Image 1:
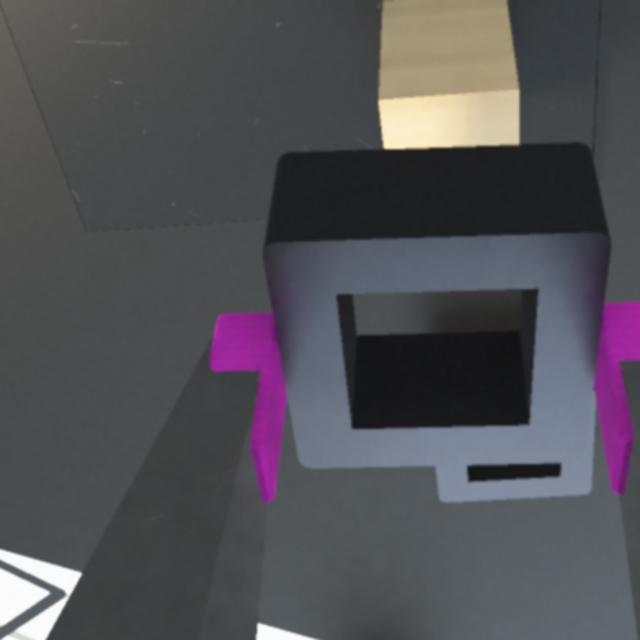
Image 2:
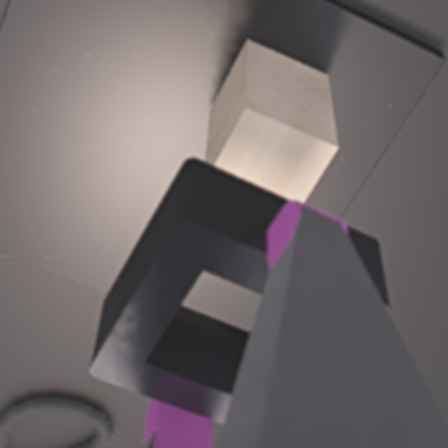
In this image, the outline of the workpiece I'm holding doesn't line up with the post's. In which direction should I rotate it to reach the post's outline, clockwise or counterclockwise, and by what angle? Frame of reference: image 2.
Counterclockwise, 3°.
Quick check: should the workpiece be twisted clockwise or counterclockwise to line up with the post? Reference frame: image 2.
counterclockwise
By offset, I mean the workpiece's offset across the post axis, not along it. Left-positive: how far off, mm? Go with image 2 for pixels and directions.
5.0 mm
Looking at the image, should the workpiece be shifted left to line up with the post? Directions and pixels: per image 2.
No
